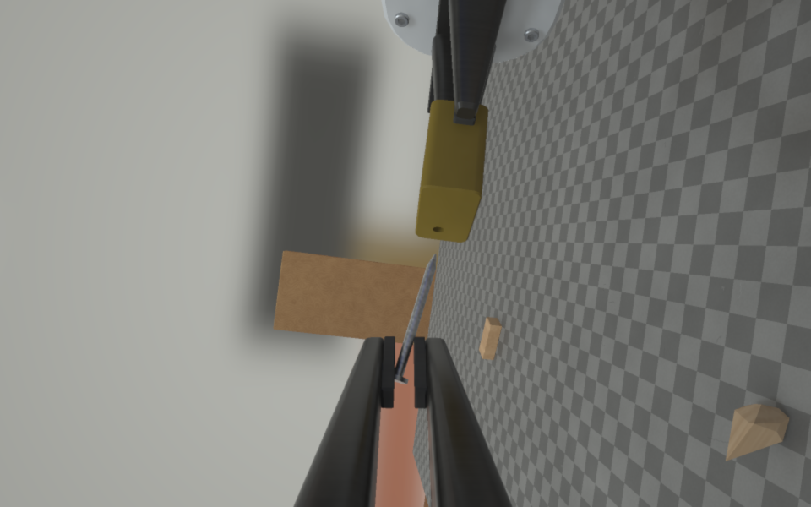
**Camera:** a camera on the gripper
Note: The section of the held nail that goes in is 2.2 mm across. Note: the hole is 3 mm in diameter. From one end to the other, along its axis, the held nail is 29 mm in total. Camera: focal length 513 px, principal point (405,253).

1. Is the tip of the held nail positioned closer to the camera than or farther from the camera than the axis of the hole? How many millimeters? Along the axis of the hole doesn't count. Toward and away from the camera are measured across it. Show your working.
Tip at (435,253), hole at (438,229)
Gap along the axis ≈ 10.7 mm
Pushed straight in, it lands at (440,212)
Its miss has a component of 17.4 px closer to the camera
Scale that way ≈ 1.9 px/mm
Offset = 17.4 / 1.9 = 9.2 mm
Answer: closer, 9.2 mm
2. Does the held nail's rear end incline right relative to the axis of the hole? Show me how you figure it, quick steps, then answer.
Tip at (435,253)
20 mm back along its center line: (409,337)
If it were straight, that would be at (425,339)
The difference has a component of 16.4 px left
At about 4.7 px/mm, that's 16.4 / 4.7 = 3.5 mm
Its rear end leans asin(3.5 / 20) = 10° that way, so its tip points right
Answer: no
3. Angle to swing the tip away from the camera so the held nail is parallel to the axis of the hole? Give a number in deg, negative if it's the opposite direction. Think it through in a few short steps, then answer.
If it were straight, the held nail would be seen about 66° from end-on
It's seen about 71° from end-on
Its rear end leans 71 - 66 = 5° farther from the camera, so its tip points closer to the camera
Answer: 5
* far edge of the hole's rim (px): (438,232)
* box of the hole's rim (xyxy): [432, 227, 444, 232]
